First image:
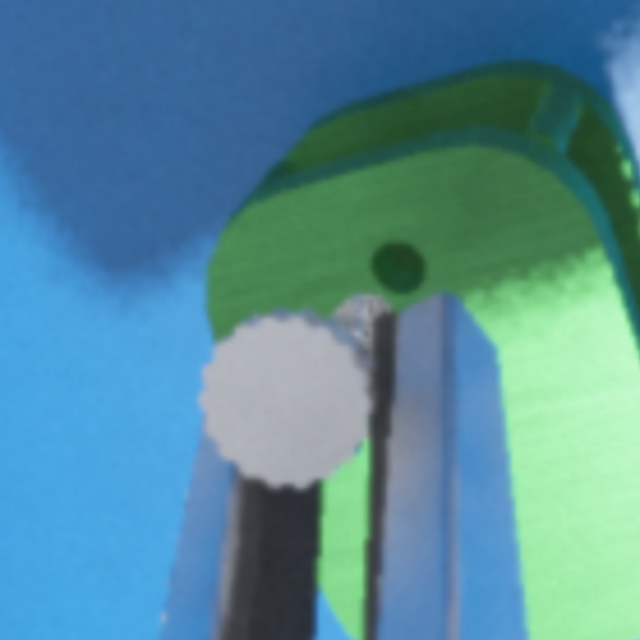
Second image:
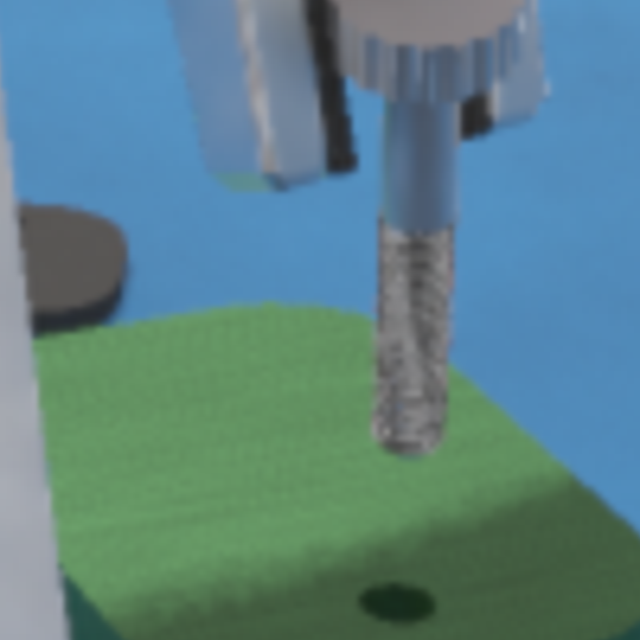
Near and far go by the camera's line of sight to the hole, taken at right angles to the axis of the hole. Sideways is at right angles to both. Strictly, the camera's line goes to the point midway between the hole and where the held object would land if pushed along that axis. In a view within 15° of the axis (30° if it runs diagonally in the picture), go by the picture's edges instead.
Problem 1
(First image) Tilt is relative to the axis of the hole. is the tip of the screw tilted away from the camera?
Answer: yes
